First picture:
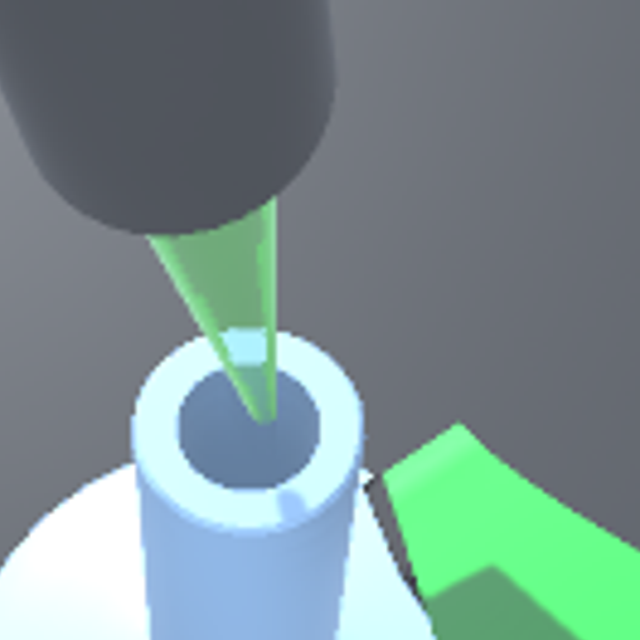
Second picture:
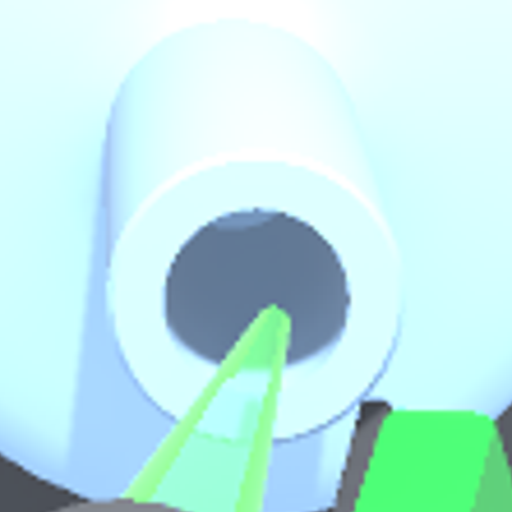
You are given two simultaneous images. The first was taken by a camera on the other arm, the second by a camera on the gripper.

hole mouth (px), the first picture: [248, 426]
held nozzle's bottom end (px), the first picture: [263, 410]
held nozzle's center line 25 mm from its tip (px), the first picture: [221, 254]
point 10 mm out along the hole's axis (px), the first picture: [250, 348]
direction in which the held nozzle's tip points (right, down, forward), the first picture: [0.14, 0.18, 0.97]
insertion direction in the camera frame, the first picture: [0.03, 0.35, 0.93]
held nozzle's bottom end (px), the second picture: [273, 324]
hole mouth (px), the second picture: [256, 301]
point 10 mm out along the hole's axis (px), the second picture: [263, 345]
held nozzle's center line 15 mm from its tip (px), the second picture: [230, 425]
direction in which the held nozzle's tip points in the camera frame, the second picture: [0.16, -0.46, 0.87]
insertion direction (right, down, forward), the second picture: [-0.02, -0.37, 0.93]
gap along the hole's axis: 2.6 mm
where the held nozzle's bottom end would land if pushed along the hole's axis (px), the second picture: [271, 312]
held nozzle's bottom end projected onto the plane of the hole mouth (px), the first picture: [263, 429]
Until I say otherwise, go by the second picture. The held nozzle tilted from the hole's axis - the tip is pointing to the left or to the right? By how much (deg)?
right, 10°
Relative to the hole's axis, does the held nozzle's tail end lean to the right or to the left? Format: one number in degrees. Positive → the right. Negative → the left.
-10
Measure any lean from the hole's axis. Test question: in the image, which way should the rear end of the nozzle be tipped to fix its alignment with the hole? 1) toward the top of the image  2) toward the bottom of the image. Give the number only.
1
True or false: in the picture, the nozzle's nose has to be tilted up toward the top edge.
False
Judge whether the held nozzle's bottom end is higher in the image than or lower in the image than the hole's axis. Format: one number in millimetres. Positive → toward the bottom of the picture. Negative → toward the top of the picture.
0.6
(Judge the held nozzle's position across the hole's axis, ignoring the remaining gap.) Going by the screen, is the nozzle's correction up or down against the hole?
The correction is up on the screen.
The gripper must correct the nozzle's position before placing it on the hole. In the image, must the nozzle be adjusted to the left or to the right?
To the left
